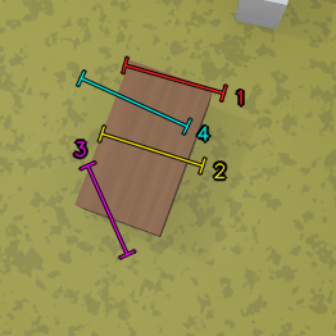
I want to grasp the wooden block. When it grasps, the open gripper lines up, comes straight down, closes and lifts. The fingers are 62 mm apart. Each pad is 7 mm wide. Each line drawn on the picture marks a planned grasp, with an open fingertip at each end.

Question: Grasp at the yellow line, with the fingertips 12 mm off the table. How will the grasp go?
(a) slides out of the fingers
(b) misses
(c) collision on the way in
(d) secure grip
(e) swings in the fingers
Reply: d
